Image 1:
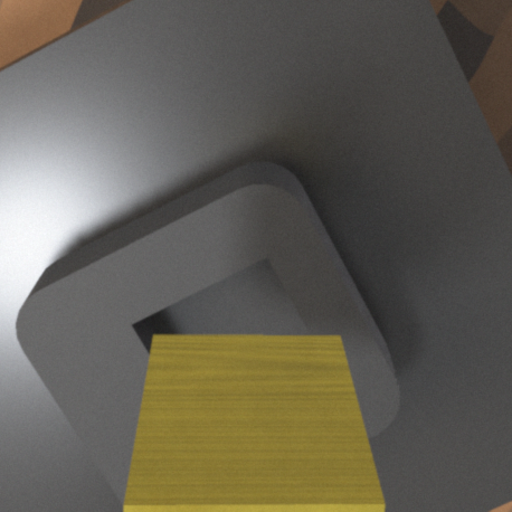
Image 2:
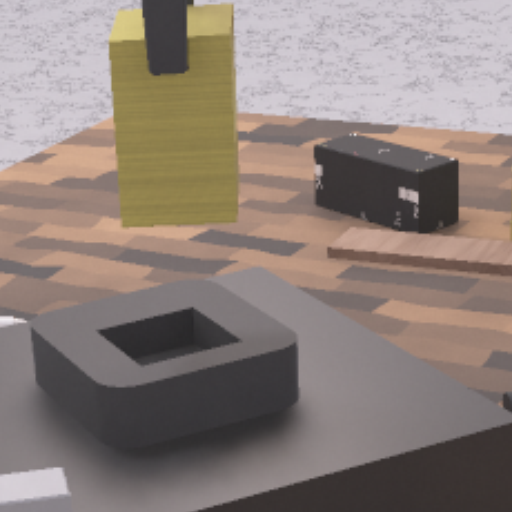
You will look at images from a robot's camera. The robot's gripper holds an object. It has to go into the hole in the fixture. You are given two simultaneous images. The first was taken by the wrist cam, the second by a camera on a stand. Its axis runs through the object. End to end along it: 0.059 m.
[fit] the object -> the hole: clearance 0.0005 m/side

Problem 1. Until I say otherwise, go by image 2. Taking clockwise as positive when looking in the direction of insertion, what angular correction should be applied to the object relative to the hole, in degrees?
-29°
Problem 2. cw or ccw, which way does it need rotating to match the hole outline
ccw
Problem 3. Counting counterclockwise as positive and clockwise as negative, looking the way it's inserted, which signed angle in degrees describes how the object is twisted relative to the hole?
-29°
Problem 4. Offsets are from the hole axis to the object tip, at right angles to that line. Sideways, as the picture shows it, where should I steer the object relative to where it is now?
Further left
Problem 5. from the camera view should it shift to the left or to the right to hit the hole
to the left
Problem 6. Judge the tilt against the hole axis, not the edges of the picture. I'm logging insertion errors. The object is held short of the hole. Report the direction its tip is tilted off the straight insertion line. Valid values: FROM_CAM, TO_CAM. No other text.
FROM_CAM
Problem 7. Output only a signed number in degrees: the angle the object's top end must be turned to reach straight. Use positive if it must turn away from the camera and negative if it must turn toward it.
2
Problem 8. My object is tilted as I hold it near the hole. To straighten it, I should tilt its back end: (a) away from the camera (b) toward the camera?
a
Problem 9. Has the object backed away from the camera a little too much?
No
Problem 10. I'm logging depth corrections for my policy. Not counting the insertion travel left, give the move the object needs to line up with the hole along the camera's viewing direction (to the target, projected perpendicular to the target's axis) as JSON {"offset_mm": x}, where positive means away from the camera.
{"offset_mm": 4.0}
